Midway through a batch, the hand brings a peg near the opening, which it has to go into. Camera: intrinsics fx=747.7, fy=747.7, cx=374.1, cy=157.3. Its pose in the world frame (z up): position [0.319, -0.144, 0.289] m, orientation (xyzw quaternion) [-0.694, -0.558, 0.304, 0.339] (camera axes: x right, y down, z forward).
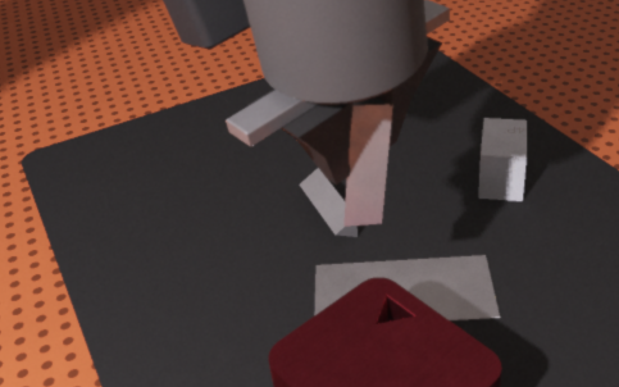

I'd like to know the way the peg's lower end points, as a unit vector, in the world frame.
[0.10, -0.14, -0.98]
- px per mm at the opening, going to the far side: 1.8
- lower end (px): (360, 218)
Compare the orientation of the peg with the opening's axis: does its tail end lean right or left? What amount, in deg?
7 degrees right
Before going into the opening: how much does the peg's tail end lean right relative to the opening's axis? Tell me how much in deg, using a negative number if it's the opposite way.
+7
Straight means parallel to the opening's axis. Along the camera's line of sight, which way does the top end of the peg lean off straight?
Away from the camera
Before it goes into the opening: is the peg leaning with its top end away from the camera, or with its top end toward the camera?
away
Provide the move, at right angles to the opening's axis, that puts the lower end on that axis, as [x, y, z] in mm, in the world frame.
[15.0, 8.9, 0.0]
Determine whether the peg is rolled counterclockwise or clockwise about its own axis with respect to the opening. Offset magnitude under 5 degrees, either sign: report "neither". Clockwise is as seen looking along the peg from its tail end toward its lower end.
neither
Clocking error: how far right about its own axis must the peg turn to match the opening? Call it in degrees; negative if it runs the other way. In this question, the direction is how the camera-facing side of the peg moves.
0
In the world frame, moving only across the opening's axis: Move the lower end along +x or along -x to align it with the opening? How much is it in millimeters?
15 mm +x
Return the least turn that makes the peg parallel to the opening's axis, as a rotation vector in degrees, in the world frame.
[8, 6, 0]
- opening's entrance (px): (392, 311)
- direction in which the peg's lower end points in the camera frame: [-0.07, 0.88, 0.48]
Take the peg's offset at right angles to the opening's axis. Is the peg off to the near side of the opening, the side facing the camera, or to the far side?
far
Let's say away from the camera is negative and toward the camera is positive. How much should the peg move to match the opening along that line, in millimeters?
+13 mm
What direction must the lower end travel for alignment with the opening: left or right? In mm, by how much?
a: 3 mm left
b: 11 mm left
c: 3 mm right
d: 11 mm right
d
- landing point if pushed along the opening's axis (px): (365, 289)
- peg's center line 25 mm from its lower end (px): (364, 165)
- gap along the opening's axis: 41 mm
